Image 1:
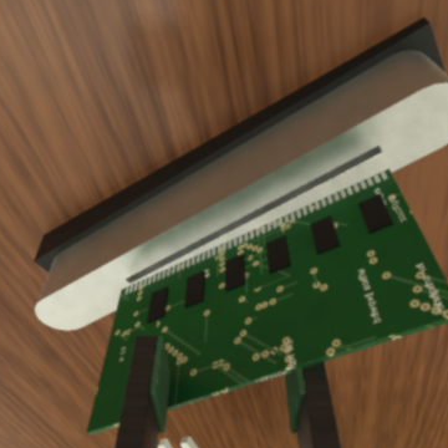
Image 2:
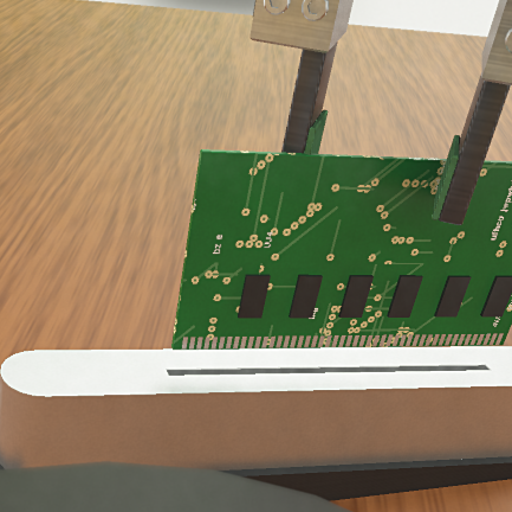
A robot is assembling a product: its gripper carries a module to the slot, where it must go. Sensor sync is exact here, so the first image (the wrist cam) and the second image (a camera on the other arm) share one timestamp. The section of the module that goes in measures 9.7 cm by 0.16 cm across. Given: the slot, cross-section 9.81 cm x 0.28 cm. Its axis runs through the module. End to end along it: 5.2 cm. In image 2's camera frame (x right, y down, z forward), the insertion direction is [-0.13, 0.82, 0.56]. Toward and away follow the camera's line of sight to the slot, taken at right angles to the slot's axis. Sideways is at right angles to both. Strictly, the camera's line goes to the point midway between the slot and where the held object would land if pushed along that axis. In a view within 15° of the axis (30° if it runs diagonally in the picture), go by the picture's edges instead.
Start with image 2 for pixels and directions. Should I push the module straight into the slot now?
Not yet. Turn the module 2° counterclockwise, as seen from its tail end. Then push it straight in.
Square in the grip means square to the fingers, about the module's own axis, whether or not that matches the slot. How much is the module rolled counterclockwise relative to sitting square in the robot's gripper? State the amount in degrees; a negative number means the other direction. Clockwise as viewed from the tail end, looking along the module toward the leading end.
31
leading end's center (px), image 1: (240, 237)
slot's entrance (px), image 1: (239, 223)
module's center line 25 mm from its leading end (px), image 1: (242, 296)
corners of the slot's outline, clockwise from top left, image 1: (127, 278), (374, 148), (377, 155), (132, 282)
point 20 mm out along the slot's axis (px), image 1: (242, 265)
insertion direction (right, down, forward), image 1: [-0.03, -0.66, 0.75]
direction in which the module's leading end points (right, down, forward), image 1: [0.00, -0.67, 0.75]
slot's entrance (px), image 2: (336, 369)
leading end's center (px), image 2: (344, 346)
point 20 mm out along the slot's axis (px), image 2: (357, 306)
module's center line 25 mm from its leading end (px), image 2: (368, 262)
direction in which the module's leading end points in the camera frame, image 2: [-0.10, 0.82, 0.56]
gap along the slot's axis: 7 mm
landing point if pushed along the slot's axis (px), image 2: (336, 369)
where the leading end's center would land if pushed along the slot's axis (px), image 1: (239, 223)
